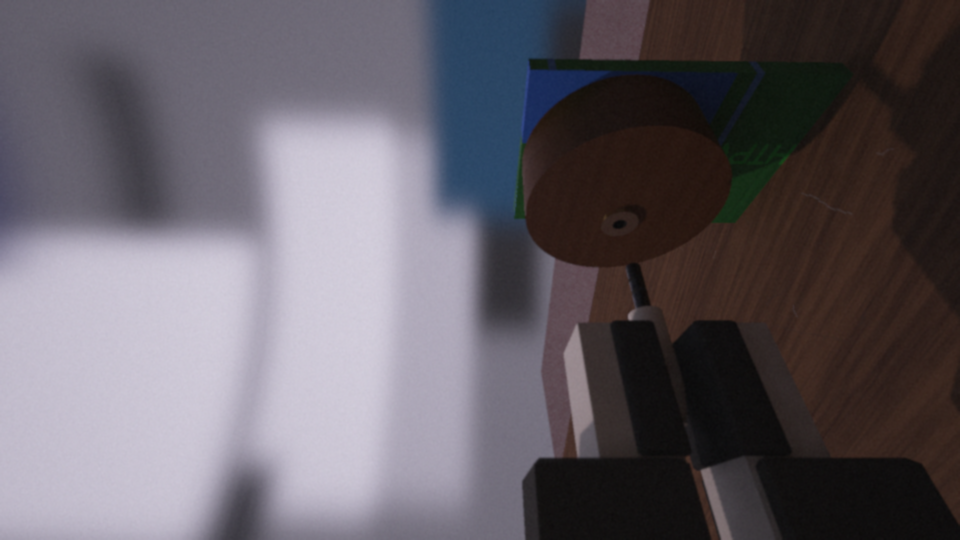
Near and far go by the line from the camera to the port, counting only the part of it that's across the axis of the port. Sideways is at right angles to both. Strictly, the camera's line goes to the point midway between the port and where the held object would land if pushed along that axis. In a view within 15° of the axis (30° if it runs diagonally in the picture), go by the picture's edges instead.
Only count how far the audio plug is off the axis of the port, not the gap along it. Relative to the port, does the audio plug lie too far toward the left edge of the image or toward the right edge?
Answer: It lies too far toward the right edge.
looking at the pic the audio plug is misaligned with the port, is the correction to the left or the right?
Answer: to the left
